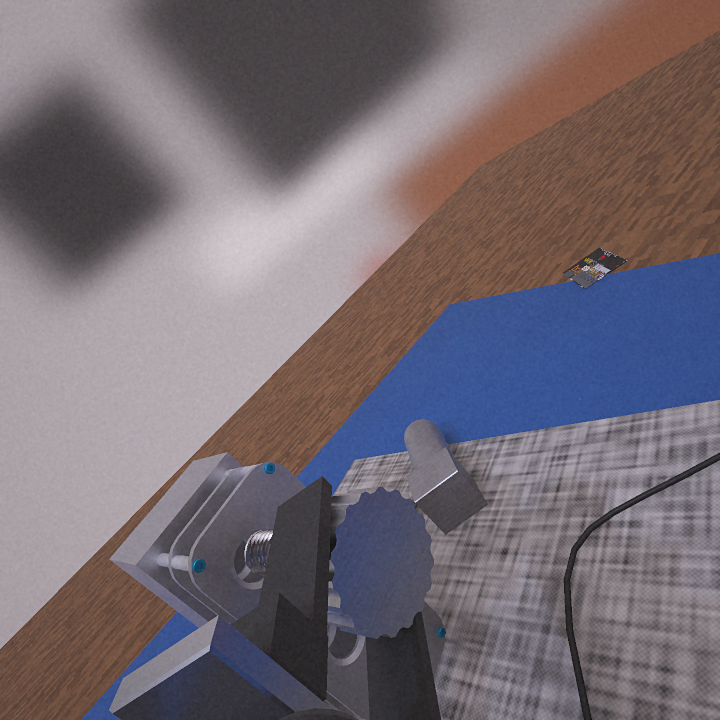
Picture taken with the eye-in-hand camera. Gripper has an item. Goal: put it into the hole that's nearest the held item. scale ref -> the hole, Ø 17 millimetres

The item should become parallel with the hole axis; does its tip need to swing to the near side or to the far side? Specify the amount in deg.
far side, 1°
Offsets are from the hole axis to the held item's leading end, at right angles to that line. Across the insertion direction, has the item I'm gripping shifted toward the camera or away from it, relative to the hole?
It has shifted toward the camera.
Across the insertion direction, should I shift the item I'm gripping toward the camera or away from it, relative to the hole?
I should shift it away from the camera.
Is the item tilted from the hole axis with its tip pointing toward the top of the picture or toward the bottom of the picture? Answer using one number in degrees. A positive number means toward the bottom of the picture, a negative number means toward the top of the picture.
1
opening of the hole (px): [256, 559]
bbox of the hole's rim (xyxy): [235, 535, 276, 583]
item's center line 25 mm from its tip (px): [299, 553]
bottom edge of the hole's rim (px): [252, 583]
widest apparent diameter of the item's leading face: 42 px
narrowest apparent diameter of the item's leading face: 34 px
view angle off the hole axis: 28°
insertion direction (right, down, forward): [-0.63, 0.25, 0.74]
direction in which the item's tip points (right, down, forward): [-0.65, 0.25, 0.72]
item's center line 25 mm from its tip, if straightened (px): [297, 554]
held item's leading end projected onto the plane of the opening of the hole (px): [254, 550]
